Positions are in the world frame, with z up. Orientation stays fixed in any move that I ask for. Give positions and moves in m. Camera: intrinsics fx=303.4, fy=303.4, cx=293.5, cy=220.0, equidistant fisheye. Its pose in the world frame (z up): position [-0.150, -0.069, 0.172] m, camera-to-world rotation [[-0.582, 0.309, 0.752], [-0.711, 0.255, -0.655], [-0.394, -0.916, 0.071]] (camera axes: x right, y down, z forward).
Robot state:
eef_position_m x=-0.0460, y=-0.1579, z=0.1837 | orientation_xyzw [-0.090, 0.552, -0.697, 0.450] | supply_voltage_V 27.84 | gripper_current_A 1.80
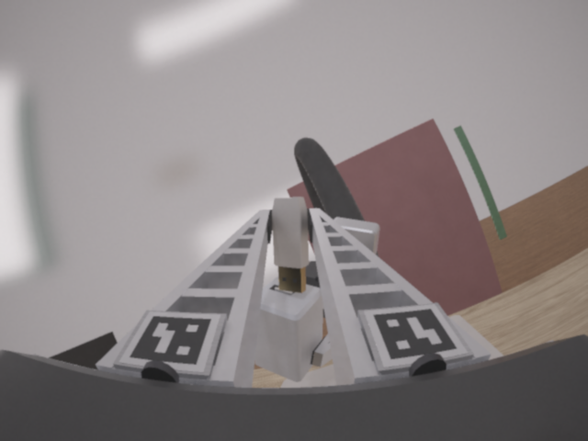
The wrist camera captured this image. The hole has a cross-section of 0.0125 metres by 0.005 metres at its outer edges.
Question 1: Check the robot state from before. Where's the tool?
x=-0.0460, y=-0.1579, z=0.1837
